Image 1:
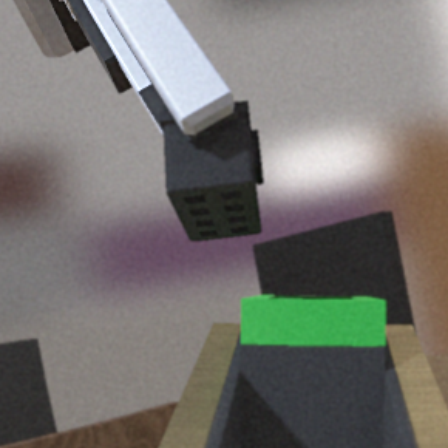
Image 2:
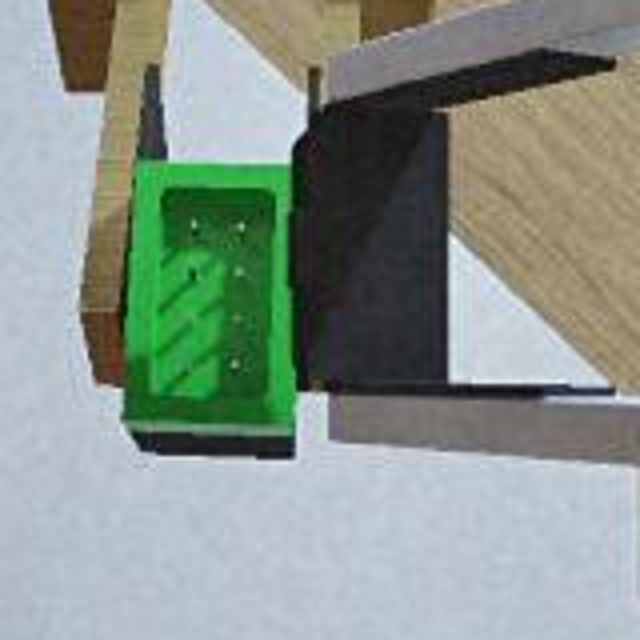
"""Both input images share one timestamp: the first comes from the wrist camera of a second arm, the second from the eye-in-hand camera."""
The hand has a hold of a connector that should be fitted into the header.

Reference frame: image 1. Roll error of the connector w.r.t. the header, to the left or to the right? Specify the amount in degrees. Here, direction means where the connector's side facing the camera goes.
right, 3 deg
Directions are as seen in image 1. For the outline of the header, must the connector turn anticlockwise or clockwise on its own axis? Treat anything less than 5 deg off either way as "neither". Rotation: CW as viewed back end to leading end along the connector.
neither
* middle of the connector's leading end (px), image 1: [219, 216]
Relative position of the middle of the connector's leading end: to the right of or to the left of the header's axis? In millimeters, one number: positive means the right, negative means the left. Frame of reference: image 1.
-17
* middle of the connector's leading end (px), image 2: [353, 256]
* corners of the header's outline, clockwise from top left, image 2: [160, 185], [276, 188], [268, 400], [148, 395]
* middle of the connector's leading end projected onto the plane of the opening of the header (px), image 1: [216, 295]
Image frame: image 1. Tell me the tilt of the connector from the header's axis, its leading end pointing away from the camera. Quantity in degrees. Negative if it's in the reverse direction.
-13
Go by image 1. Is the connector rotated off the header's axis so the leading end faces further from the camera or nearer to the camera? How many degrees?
nearer, 13 deg
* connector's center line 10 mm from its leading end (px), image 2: [370, 249]
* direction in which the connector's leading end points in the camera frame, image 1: [0.16, 0.92, -0.36]
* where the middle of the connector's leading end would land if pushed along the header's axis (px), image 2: [349, 289]
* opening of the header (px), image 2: [213, 290]
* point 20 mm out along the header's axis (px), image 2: [203, 242]
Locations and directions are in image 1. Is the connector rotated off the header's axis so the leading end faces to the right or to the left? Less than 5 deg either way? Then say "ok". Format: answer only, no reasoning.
right
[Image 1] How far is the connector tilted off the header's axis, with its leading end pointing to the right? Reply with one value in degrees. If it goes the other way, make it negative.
8
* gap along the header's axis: 14 mm
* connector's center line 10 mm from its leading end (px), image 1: [214, 164]
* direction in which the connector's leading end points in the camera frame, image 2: [-0.06, 0.00, 1.00]
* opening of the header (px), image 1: [313, 297]
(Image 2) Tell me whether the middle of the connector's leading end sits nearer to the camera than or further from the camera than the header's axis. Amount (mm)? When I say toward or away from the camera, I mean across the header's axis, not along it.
nearer, 1 mm
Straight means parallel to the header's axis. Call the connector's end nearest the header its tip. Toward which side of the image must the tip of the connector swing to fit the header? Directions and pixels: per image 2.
Right
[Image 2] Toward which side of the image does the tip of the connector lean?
Left
